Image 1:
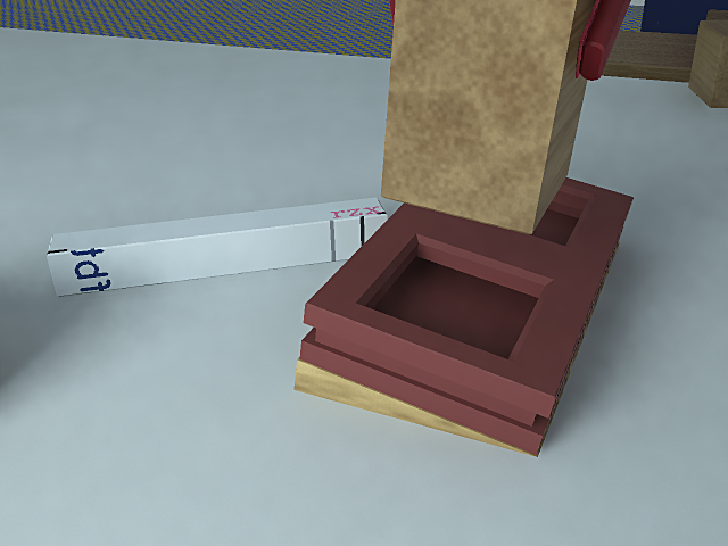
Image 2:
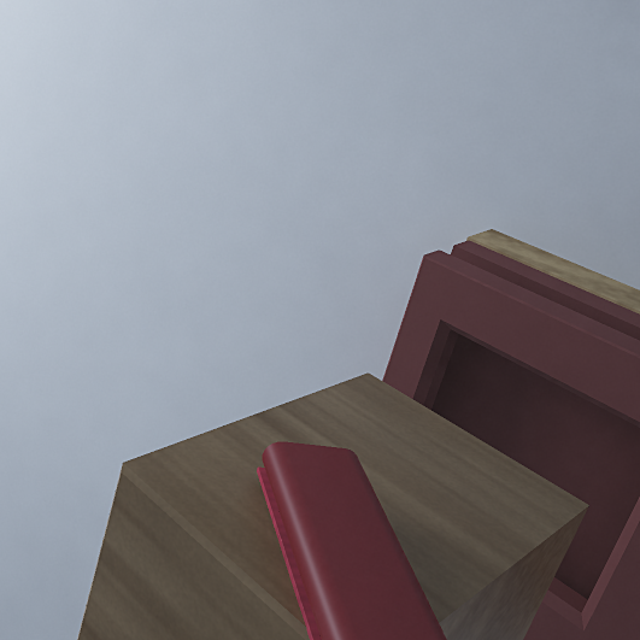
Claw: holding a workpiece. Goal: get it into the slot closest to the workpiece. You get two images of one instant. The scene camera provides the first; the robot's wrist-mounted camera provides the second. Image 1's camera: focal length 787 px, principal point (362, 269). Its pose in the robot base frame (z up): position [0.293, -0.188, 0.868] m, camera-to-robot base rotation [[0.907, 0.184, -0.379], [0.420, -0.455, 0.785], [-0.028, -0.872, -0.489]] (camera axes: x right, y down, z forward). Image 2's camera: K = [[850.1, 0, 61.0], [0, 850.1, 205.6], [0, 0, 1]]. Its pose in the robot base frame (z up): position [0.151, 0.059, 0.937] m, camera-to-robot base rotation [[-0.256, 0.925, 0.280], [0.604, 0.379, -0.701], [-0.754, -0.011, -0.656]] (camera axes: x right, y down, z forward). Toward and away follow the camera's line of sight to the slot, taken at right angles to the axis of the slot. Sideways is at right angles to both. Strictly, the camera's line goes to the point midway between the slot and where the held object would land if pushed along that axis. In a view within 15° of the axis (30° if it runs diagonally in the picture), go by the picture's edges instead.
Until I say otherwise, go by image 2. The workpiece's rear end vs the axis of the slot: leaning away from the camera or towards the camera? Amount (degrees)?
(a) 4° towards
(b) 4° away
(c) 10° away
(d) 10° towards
a
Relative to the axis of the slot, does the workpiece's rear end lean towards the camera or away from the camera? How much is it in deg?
4° towards
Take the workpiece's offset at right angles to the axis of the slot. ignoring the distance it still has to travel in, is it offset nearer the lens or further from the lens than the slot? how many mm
nearer the lens, 2 mm
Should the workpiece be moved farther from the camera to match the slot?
Yes
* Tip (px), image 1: (477, 187)
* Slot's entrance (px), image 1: (459, 290)
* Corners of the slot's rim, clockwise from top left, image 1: (419, 237), (546, 280), (508, 355), (364, 301)
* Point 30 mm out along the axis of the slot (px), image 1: (479, 204)
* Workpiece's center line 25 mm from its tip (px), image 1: (490, 102)
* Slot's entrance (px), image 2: (509, 468)
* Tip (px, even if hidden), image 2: (431, 523)
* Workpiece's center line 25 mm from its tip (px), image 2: (358, 569)
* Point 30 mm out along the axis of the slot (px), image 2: (436, 518)
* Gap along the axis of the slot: 35 mm
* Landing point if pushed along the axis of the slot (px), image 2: (516, 465)
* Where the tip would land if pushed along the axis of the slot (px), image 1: (455, 287)
